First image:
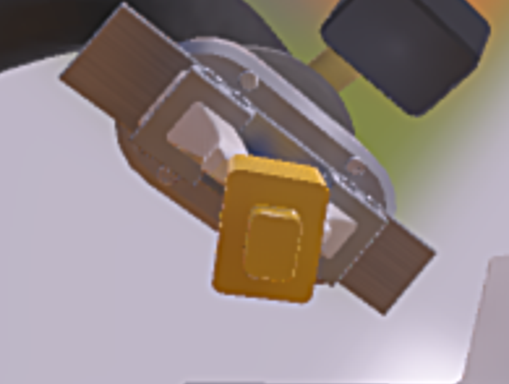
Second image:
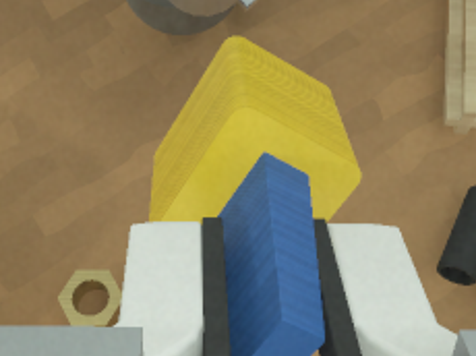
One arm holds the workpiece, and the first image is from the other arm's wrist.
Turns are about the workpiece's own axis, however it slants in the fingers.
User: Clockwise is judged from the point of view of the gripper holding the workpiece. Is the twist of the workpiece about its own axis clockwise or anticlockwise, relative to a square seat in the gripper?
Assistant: clockwise
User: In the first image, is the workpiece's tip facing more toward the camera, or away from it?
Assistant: toward
